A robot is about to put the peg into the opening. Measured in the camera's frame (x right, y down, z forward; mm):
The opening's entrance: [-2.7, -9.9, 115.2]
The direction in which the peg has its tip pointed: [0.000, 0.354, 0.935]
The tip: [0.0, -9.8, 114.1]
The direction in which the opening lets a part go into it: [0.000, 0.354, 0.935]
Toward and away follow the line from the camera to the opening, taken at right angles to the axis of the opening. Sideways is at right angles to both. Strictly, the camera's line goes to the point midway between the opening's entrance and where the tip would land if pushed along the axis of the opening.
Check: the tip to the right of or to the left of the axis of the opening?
Right

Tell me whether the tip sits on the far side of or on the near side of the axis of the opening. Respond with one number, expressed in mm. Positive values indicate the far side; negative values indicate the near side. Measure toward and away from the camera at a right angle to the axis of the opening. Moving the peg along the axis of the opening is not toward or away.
-0.5

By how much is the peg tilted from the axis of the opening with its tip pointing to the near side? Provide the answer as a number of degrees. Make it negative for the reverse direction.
0

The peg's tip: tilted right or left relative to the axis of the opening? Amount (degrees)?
0 deg
